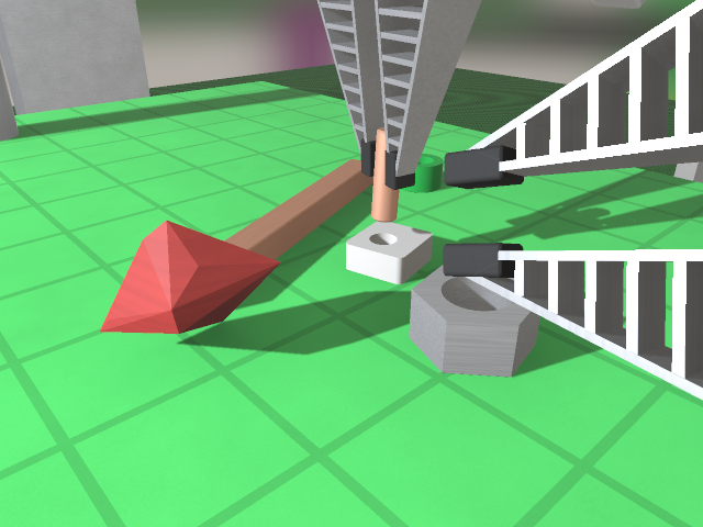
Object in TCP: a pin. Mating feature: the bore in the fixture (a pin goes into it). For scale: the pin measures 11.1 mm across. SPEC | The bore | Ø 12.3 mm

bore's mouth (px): x=383, y=238
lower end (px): x=383, y=218
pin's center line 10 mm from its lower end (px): x=385, y=196
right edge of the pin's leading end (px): x=394, y=219
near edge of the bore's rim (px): x=383, y=244
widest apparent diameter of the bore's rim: 28 px
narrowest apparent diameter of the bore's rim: 12 px
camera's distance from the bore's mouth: 25.7 cm
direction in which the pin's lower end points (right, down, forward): [-0.05, 0.90, 0.43]
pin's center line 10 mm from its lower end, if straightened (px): x=384, y=196
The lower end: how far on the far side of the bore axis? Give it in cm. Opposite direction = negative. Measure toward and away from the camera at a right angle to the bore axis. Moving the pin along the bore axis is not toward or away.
0.1
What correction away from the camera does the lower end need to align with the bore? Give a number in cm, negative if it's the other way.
-0.1
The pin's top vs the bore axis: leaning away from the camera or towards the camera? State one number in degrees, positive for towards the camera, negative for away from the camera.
-2
